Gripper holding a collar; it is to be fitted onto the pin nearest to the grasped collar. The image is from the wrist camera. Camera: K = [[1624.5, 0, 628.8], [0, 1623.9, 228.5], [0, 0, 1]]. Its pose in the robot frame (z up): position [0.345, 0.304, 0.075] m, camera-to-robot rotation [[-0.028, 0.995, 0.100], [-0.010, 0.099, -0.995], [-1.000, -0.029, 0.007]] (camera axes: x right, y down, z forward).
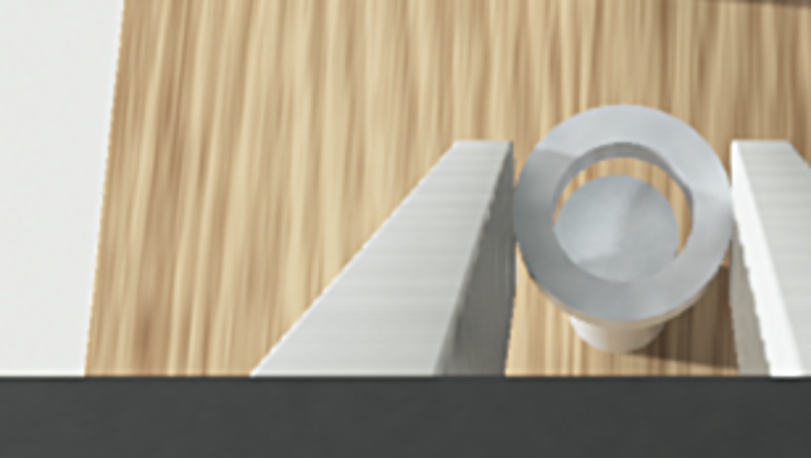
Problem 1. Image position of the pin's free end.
(616, 234)
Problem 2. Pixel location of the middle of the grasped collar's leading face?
(622, 224)
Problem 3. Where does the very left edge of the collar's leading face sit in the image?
(516, 224)
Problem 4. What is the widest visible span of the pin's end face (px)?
124 px
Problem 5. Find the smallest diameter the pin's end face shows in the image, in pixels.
120 px
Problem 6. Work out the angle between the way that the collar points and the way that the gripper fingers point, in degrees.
33 deg
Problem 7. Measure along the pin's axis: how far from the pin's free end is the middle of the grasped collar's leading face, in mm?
Hard to tell from nearly end-on: about 0 to 15 mm. A side view would help.
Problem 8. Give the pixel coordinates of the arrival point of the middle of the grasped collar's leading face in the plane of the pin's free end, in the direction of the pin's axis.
(622, 230)
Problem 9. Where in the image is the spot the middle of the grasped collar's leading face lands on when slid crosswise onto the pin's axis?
(616, 228)
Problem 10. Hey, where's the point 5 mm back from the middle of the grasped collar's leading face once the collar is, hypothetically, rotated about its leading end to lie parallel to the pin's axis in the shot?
(622, 211)
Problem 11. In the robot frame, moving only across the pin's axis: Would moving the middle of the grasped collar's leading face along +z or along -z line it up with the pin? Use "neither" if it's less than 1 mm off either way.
neither
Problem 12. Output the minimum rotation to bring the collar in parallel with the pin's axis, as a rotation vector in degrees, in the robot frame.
[1, 0, 1]
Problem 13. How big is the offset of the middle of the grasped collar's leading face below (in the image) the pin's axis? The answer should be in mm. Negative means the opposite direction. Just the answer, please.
-0.4
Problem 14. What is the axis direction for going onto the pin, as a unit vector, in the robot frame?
[0.33, -0.95, 0.00]
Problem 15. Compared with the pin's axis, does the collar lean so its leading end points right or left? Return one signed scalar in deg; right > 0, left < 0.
-1
